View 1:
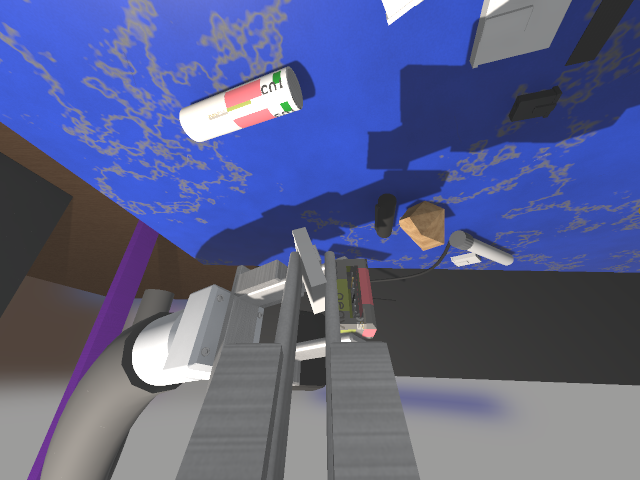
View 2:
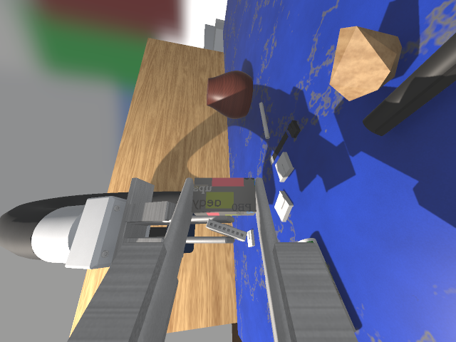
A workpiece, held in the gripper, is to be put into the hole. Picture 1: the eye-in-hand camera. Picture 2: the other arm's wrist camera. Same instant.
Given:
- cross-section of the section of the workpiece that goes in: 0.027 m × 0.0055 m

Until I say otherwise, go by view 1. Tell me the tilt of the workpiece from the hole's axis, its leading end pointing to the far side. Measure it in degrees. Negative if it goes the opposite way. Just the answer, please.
0

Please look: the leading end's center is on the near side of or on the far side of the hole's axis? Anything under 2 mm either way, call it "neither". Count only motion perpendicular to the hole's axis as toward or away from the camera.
neither

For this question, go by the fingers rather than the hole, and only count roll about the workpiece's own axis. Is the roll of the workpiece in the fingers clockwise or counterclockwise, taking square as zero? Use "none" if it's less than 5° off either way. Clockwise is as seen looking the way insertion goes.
Counterclockwise

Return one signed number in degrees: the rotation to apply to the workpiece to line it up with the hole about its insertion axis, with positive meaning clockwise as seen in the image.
19

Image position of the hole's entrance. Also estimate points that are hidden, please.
x=354, y=289

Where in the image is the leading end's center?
x=311, y=287

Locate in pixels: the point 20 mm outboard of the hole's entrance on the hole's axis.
x=358, y=268

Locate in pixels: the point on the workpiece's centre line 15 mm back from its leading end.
x=309, y=271

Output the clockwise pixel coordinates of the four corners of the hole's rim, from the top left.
x=346, y=265, x=357, y=265, x=363, y=317, x=350, y=317

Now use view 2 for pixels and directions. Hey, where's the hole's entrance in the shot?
x=224, y=197

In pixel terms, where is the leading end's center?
x=226, y=229

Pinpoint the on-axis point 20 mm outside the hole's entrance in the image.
x=225, y=204

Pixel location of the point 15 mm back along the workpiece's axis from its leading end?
x=227, y=231

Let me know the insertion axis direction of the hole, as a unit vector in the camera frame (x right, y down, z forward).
[0.00, -0.40, -0.92]

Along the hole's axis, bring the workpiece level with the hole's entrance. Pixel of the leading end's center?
x=226, y=229

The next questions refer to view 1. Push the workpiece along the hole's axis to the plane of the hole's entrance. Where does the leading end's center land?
x=311, y=287

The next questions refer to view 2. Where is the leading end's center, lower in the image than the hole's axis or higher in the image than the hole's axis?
Lower
